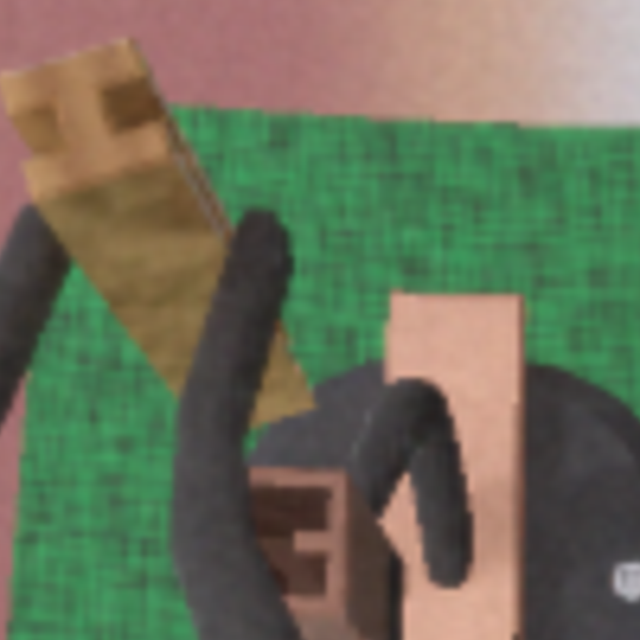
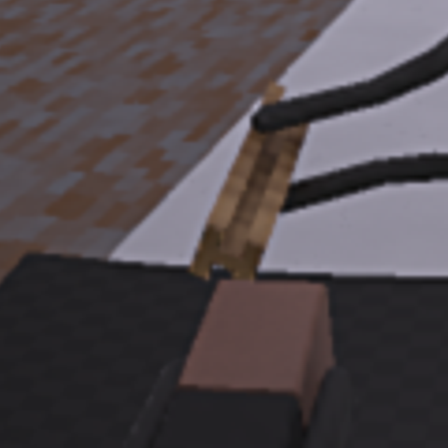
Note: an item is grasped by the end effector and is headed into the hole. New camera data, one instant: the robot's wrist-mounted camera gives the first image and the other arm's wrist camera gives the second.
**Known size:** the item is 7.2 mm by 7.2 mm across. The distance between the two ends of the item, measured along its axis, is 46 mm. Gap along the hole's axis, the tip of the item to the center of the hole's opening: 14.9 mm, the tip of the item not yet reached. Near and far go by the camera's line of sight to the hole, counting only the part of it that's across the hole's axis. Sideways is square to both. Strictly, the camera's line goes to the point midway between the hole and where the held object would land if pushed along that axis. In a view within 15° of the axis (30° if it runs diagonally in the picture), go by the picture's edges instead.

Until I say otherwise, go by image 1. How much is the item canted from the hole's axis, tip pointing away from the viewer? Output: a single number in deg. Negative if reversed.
0
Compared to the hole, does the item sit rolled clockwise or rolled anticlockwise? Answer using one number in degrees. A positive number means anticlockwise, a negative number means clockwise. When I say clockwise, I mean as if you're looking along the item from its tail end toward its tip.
23
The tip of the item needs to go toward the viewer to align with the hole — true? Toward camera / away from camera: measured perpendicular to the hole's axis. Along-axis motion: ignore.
Yes
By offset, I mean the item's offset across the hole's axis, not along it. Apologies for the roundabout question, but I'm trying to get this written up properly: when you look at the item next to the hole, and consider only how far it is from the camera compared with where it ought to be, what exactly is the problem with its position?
It's too far from the camera
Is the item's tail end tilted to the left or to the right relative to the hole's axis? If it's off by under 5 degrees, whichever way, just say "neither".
neither
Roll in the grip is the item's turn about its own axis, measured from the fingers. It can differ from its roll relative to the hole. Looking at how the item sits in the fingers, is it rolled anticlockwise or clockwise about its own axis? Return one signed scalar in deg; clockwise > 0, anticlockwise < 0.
-23
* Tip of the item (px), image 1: [245, 376]
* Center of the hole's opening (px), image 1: [268, 539]
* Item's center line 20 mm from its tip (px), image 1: [184, 281]
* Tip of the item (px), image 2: [226, 260]
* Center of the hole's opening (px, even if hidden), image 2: [276, 325]
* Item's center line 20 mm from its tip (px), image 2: [256, 186]
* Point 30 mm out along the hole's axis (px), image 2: [314, 201]
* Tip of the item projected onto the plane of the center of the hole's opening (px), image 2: [199, 326]
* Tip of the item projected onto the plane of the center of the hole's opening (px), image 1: [283, 433]
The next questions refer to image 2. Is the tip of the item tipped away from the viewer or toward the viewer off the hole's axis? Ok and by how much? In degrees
0 degrees
